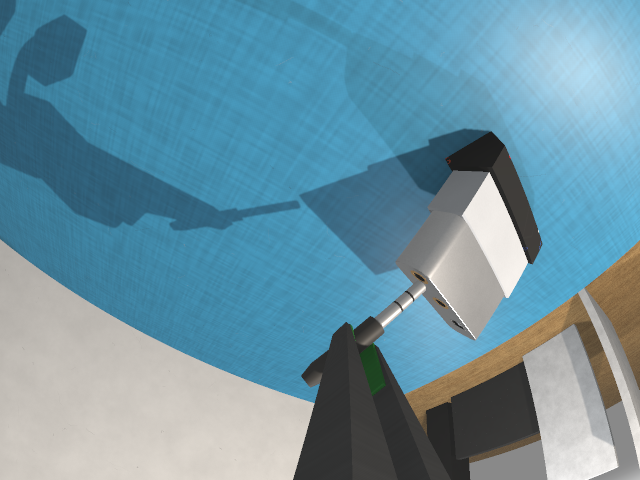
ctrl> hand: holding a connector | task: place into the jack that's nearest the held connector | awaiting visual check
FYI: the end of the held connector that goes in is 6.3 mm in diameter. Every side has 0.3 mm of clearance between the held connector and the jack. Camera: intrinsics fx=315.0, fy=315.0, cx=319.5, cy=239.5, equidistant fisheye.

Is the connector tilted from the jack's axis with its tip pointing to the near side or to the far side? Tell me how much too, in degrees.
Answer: far side, 12°
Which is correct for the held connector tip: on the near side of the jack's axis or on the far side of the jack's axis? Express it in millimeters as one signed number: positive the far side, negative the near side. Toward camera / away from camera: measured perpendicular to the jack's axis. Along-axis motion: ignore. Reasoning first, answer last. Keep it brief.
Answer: Tip at [422, 284], jack at [419, 277]
Gap along the axis ≈ 3.4 mm
Pushed straight in, it lands at [426, 278]
Its miss has a component of 3.1 px to the near side
Scale that way ≈ 0.5 px/mm
Offset = 3.1 / 0.5 = 6.2 mm
=> -6.2
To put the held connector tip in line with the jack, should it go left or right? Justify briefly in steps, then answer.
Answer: Tip at [422, 284], jack at [419, 277]
Gap along the axis ≈ 3.4 mm
Pushed straight in, it lands at [426, 278]
Its miss has a component of 6.8 px right
Scale that way ≈ 2.0 px/mm
Offset = 6.8 / 2.0 = 3.4 mm
=> left
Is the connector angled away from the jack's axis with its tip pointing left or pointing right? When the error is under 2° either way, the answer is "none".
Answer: right
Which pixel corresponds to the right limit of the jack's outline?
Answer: [424, 281]
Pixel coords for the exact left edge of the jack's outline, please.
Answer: [413, 273]
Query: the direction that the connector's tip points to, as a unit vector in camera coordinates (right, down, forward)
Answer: [0.78, -0.56, 0.27]
